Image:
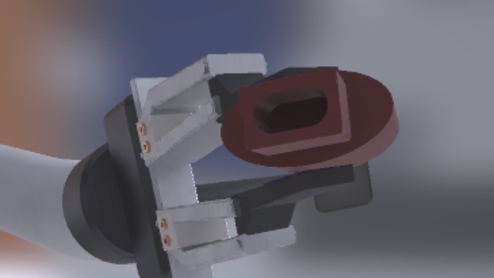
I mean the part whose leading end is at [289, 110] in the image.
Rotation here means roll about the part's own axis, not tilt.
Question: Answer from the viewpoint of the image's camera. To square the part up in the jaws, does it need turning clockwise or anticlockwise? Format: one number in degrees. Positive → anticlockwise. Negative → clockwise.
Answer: 3

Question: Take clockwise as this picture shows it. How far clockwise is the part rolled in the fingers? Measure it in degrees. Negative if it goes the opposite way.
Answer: 3
